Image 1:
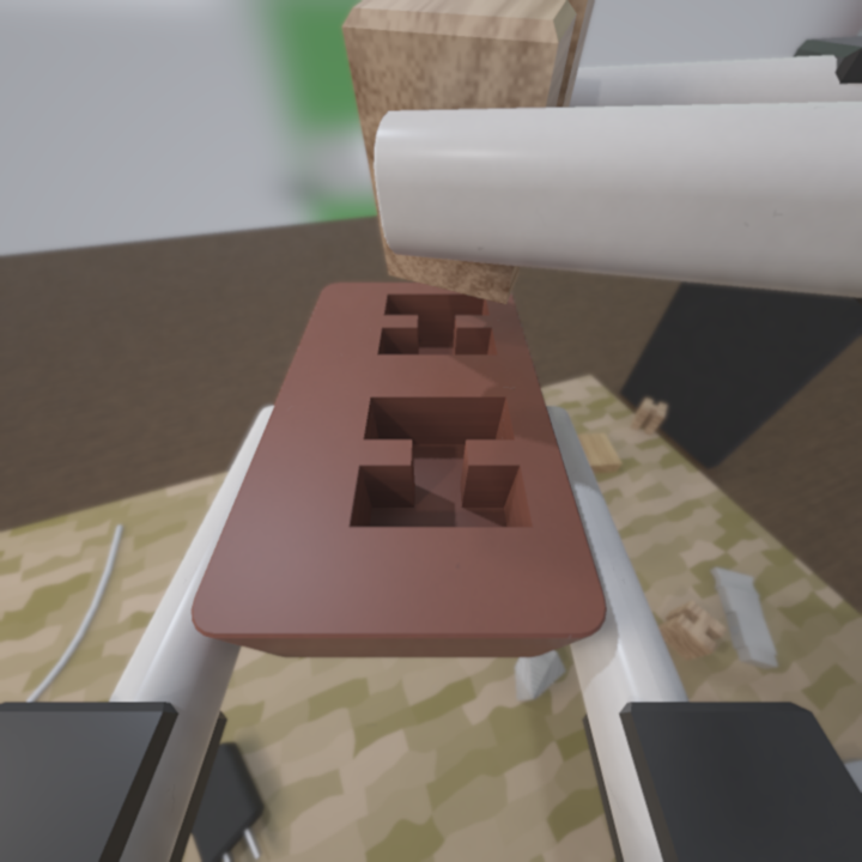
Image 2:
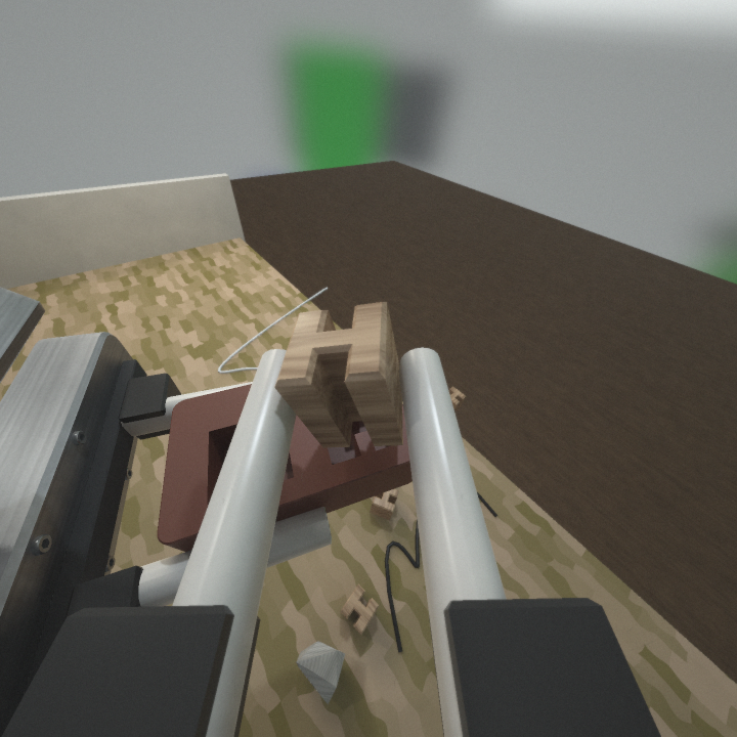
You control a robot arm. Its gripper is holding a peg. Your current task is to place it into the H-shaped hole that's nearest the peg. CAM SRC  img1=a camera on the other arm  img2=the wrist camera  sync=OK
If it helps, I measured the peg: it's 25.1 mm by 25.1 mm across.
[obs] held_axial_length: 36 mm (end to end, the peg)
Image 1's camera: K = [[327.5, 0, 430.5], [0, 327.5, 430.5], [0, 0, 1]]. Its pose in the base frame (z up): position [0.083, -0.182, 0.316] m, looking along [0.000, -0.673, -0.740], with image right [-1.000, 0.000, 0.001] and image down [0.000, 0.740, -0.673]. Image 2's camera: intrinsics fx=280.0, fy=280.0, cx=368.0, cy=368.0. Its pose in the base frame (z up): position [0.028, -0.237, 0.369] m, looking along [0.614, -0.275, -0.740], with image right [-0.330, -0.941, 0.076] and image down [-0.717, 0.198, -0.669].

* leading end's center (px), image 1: [466, 254]
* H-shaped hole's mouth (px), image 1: [436, 321]
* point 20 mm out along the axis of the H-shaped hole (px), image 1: [438, 234]
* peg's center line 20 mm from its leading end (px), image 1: [472, 141]
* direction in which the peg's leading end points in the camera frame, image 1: [0.05, 0.44, 0.90]
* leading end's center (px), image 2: [365, 412]
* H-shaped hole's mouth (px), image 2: [357, 421]
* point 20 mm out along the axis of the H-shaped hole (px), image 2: [356, 391]
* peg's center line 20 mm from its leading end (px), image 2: [350, 377]
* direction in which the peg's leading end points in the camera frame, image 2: [0.21, 0.62, 0.76]
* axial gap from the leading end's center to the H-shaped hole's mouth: 16 mm
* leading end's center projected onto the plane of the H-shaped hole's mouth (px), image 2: [364, 434]
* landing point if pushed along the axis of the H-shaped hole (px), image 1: [461, 319]
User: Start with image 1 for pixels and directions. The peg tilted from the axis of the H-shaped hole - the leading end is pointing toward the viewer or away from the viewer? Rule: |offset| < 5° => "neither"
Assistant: away
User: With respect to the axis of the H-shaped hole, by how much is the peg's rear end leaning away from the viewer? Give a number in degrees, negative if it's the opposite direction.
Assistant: -13
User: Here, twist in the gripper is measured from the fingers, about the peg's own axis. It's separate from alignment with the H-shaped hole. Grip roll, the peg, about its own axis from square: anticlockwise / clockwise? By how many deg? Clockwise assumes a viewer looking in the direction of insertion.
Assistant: 4° clockwise
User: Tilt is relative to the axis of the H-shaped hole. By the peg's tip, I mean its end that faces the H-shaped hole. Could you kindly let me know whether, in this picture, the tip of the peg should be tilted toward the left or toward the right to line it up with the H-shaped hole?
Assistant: The tip should be tilted toward the left.
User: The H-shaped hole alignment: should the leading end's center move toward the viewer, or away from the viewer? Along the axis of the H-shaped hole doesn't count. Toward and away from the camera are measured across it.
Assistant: toward
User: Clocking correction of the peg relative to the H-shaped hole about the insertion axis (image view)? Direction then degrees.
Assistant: CCW 23 deg
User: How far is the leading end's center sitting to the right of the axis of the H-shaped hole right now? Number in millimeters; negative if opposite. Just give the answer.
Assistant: 6
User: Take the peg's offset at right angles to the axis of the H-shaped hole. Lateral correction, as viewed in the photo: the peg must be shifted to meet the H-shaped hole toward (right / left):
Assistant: Left
